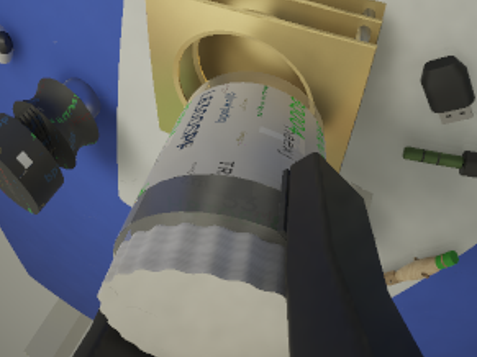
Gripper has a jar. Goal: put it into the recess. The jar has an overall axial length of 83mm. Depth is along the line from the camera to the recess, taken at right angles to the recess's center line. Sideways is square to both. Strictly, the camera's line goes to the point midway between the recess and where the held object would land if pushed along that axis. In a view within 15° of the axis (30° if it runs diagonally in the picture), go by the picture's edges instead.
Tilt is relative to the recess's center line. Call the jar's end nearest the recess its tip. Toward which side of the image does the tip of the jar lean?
Left
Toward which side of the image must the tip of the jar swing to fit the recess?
Right
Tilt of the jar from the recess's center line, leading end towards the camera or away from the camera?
Away
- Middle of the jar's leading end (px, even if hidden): (252, 133)
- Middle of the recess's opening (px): (239, 97)
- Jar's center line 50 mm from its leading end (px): (231, 232)
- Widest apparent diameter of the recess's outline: 143 px
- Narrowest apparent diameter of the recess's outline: 98 px
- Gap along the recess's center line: 11.6 mm
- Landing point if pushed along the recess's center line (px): (263, 113)
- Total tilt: 18.8°
